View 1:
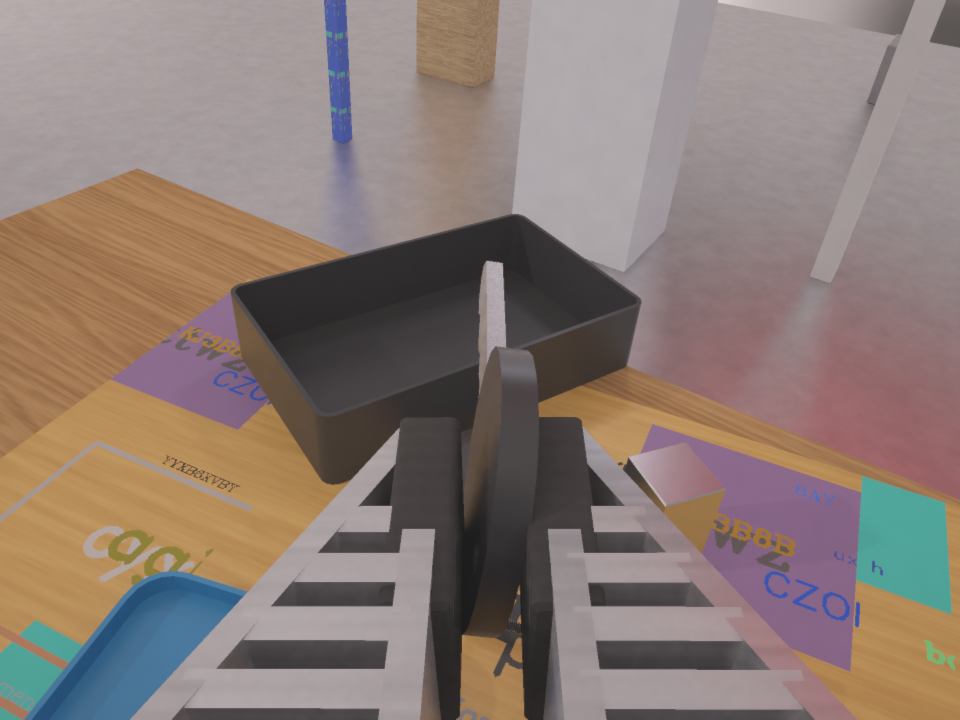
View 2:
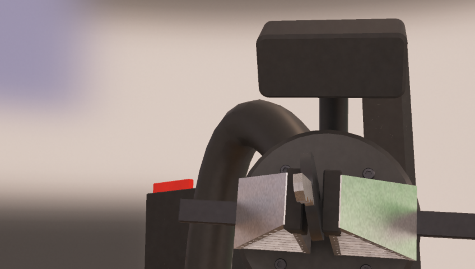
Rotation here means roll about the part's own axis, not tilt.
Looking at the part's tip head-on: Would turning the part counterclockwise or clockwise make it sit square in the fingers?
Clockwise

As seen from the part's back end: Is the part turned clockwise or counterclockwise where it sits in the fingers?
Clockwise

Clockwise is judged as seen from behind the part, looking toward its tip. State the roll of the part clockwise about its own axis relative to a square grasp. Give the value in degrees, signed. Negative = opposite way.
+10
